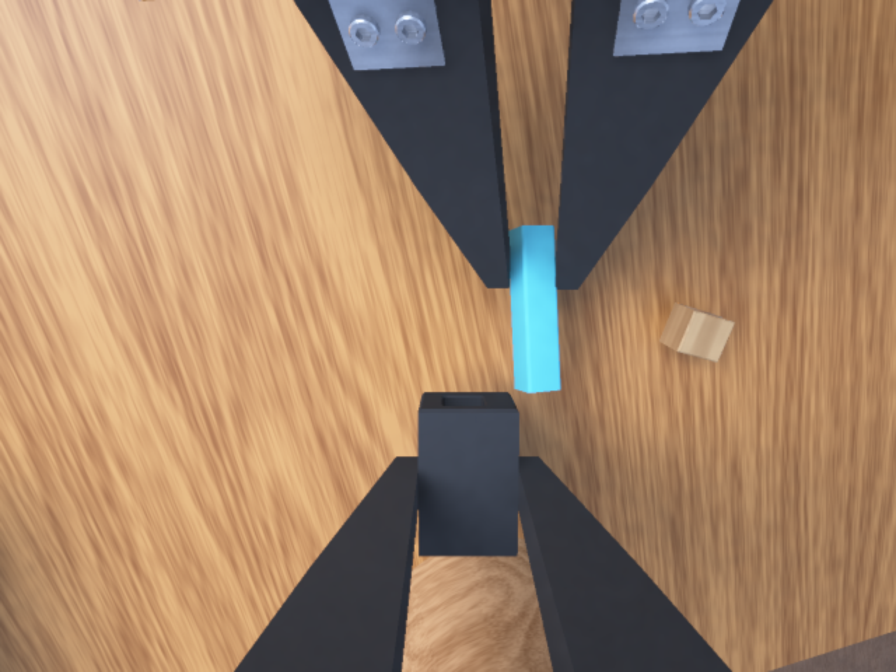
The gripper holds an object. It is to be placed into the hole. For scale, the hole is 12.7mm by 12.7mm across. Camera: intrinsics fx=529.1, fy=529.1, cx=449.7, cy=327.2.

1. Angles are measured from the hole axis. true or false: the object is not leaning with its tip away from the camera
true
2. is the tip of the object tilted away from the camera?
no
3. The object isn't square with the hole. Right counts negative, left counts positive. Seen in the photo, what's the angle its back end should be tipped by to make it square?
-3.1°
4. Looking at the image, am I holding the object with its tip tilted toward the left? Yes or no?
No
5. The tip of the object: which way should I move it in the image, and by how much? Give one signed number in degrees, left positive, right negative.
3.1°
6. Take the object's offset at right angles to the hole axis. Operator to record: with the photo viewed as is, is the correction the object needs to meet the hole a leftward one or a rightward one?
Leftward
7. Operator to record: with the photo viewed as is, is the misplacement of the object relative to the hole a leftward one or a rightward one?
Rightward
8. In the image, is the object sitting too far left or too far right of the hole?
Right
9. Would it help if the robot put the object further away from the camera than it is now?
No
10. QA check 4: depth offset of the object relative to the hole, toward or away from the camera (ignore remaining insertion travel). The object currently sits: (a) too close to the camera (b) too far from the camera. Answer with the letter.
b
